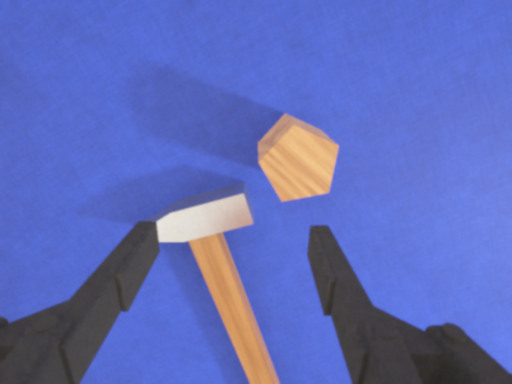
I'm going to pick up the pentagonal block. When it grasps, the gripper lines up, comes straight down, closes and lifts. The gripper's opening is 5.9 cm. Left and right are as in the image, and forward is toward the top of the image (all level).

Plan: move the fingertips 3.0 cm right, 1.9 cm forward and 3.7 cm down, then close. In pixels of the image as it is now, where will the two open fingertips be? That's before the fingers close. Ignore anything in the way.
(239, 163) and (360, 166)

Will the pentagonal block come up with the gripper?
No
